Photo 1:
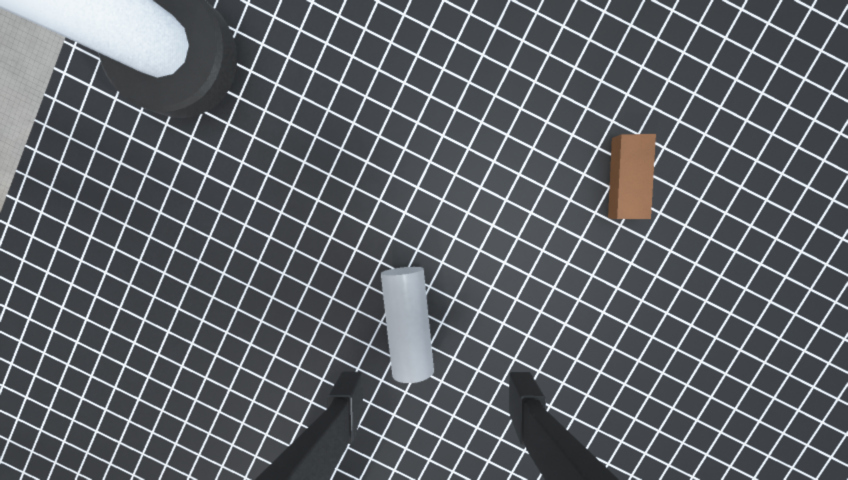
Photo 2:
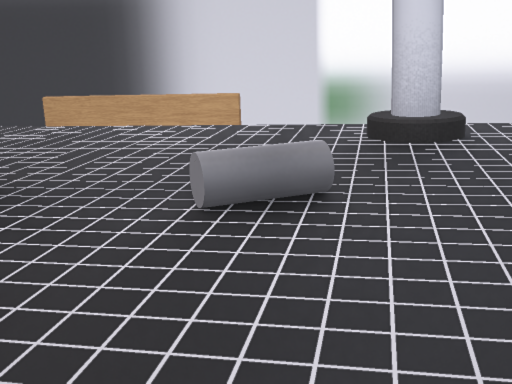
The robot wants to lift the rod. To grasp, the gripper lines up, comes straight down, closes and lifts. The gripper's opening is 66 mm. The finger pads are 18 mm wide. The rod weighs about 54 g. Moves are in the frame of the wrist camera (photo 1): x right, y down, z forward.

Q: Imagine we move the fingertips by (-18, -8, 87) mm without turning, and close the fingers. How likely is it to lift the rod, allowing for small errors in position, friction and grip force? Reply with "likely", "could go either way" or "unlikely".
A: unlikely
